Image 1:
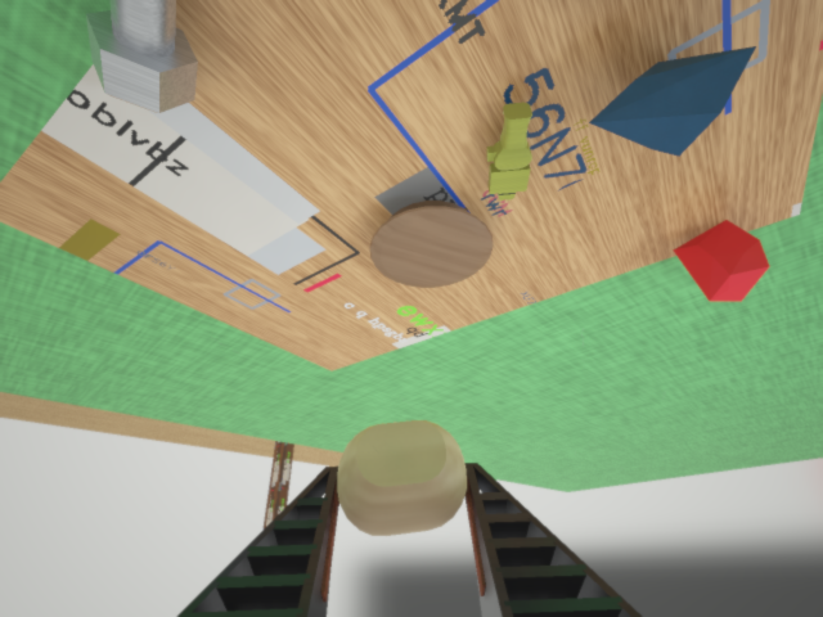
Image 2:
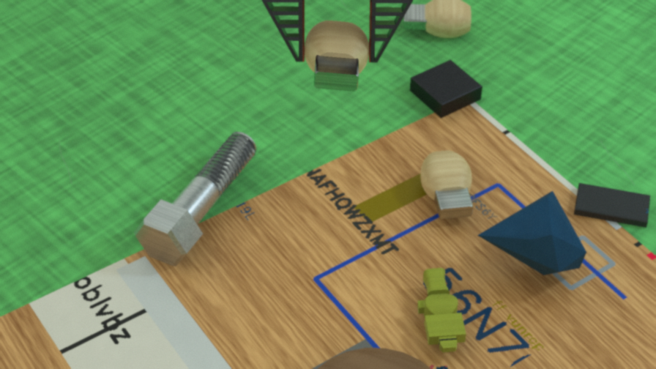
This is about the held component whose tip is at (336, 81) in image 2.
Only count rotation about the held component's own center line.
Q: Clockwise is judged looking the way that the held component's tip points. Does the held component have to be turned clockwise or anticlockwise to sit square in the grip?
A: clockwise
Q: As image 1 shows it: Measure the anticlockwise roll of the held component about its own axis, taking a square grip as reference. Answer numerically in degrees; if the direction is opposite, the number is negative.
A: 5.0
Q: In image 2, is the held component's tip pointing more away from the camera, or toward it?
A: toward
